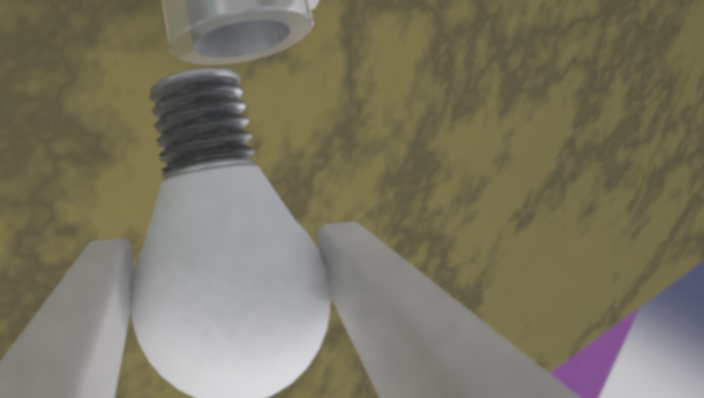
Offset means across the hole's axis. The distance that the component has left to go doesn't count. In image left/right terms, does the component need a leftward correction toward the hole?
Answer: No
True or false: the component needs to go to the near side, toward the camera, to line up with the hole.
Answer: False
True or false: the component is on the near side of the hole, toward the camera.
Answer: True
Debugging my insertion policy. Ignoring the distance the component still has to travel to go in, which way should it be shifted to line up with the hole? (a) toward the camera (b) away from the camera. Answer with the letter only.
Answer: b
